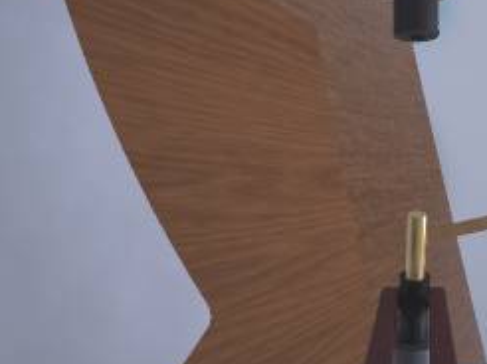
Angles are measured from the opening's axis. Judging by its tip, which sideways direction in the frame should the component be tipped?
Left
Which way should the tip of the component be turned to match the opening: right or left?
Left
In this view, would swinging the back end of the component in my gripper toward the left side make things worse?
Yes
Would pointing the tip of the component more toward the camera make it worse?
Yes
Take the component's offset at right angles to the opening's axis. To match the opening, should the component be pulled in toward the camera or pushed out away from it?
Pushed out
